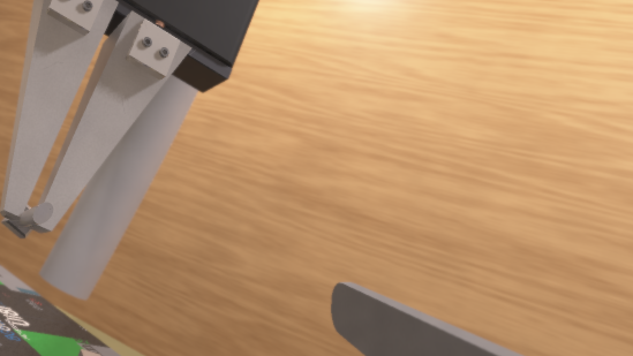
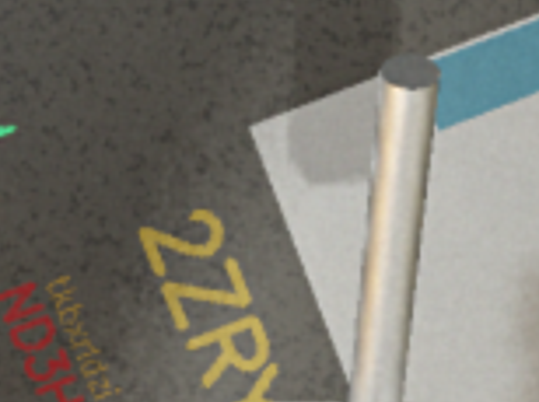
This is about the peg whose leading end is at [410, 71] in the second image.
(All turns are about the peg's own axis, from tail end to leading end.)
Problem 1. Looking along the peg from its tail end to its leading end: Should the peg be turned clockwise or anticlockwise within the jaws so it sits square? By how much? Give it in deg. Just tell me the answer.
17° clockwise
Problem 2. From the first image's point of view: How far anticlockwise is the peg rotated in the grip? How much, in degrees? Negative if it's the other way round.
-17
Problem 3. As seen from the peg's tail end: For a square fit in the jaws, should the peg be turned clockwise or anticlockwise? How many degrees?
17° clockwise
